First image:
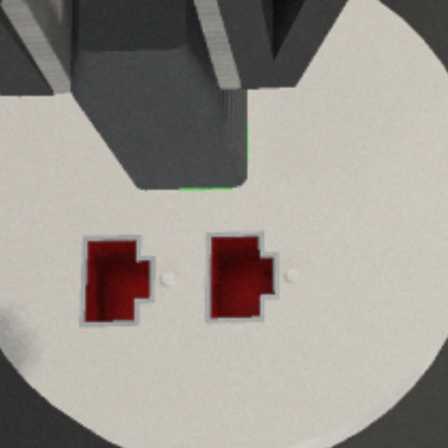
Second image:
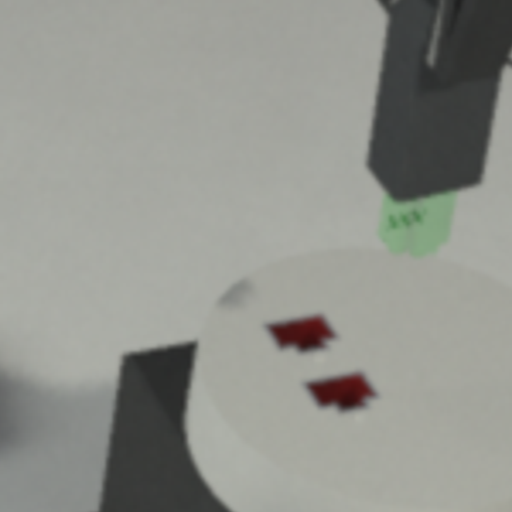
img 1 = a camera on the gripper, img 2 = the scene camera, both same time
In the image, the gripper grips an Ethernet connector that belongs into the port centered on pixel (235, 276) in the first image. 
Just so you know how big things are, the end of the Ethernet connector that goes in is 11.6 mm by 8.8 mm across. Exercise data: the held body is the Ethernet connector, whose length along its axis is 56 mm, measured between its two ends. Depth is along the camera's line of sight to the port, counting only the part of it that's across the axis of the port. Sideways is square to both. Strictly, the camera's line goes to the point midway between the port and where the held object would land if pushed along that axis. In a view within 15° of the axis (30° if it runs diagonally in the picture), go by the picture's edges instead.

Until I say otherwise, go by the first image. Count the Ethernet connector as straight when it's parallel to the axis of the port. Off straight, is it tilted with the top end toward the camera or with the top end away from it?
Top toward

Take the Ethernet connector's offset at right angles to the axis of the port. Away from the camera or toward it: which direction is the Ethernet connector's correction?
Toward the camera.
